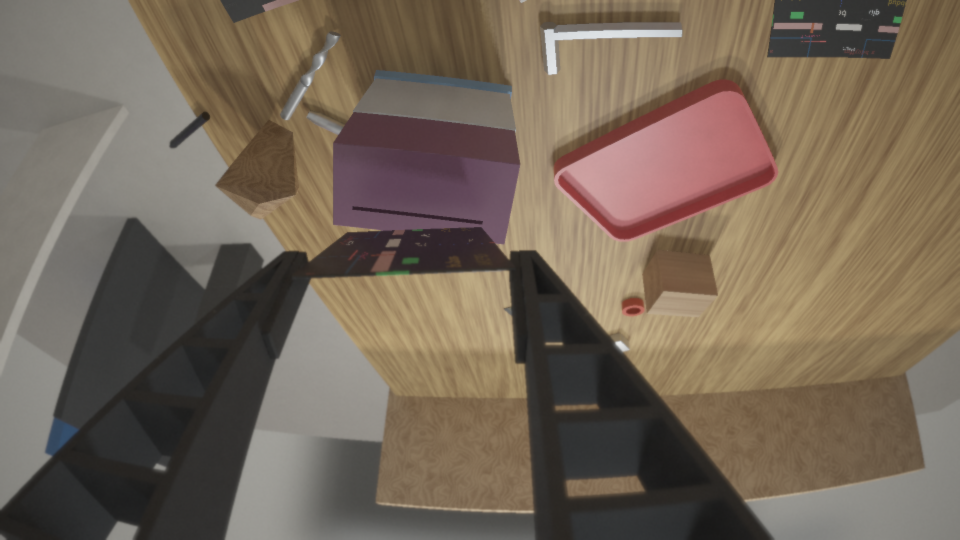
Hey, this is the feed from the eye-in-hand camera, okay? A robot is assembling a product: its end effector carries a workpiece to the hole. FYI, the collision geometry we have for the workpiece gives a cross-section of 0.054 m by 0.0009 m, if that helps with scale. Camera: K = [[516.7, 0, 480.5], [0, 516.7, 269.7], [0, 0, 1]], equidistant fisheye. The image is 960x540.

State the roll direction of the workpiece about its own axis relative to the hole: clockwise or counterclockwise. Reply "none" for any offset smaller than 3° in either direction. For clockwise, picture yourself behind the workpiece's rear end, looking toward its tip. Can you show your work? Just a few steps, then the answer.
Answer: Across its tip, its midline runs from (350, 233) to (477, 228)
Matched to the hole, that would run from (350, 224) to (477, 237)
So it's rolled about 8° counterclockwise
Answer: counterclockwise
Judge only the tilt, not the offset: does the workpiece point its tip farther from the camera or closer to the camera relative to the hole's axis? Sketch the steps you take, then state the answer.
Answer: If it were straight, the workpiece would be seen about 32° from end-on
It's seen about 7° from end-on
Its rear end leans 32 - 7 = 25° closer to the camera, so its tip points farther from the camera
Answer: farther
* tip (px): (413, 230)
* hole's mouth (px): (417, 215)
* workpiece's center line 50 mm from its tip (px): (408, 249)
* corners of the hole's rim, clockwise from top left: (353, 206), (481, 220), (481, 224), (353, 209)
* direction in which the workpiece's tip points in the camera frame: [-0.09, -0.19, 0.98]
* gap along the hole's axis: 10.2 mm
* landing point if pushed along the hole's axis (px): (416, 217)
